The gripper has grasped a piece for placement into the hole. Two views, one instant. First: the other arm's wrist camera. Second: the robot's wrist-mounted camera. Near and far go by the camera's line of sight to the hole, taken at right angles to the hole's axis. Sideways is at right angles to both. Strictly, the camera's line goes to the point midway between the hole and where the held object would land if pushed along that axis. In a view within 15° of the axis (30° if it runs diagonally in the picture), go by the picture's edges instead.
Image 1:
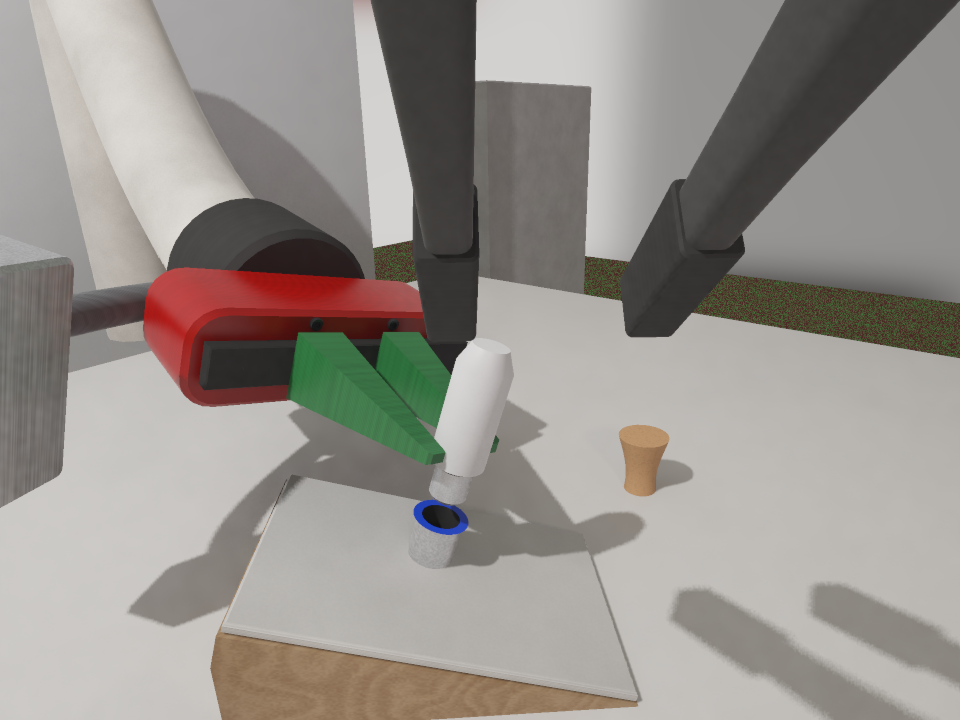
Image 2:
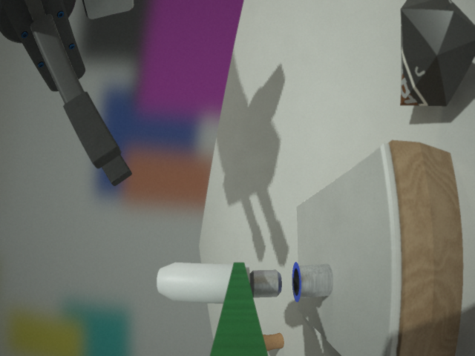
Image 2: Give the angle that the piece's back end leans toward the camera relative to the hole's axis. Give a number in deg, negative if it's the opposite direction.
0
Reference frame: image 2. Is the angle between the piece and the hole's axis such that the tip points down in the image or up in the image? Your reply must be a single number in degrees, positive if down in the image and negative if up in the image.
0
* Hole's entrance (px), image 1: [441, 516]
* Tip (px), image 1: [446, 497]
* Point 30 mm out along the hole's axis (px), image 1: [464, 437]
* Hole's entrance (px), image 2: [296, 282]
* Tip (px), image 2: [280, 283]
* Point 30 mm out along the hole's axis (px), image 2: [229, 283]
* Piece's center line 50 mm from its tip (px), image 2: [169, 281]
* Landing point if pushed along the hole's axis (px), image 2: [296, 282]
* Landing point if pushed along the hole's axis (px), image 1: [440, 516]
